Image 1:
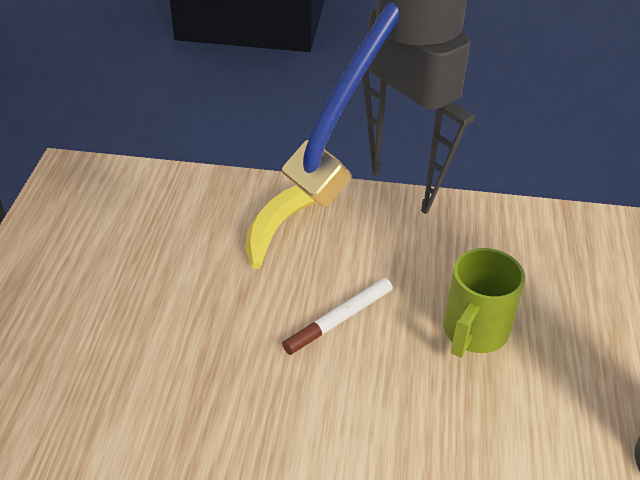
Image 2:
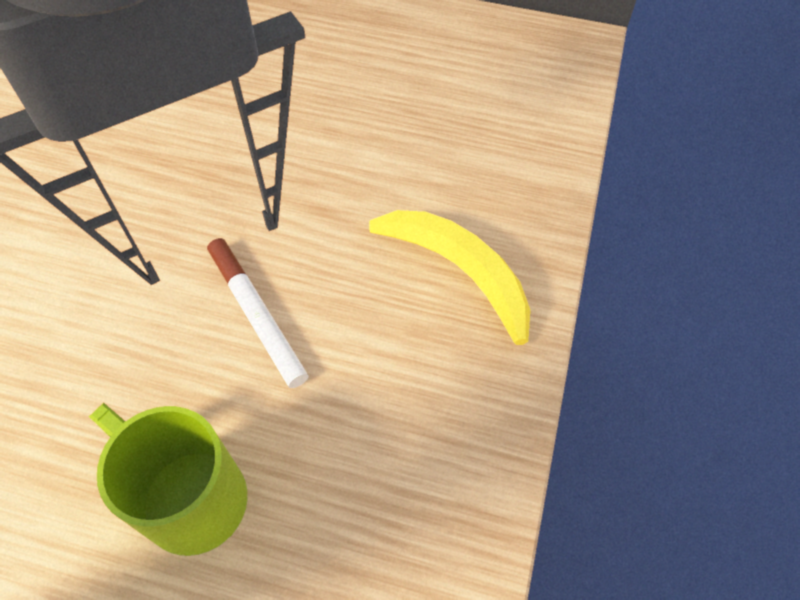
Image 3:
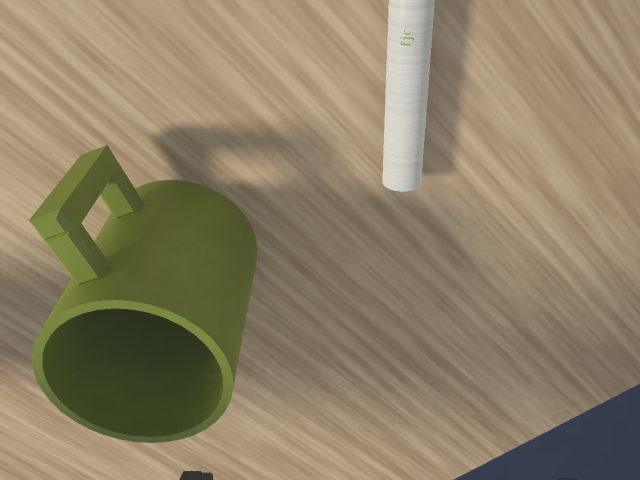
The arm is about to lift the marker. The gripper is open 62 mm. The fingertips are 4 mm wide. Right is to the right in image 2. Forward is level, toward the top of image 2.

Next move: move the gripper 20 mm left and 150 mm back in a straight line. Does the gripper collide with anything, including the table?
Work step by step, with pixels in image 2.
Path of the gripper's tip: (214, 253) to (121, 543)
Height above the table: 163 mm to 163 mm
Nothing is in the way.
Answer: No.
